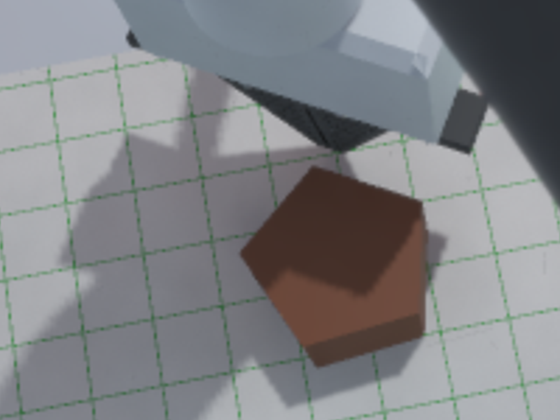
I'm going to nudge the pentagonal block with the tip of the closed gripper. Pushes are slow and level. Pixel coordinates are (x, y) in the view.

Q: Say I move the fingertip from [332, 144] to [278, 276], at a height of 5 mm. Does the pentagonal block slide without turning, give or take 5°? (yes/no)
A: no

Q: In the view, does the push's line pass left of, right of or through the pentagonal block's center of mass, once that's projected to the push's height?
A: Left of it
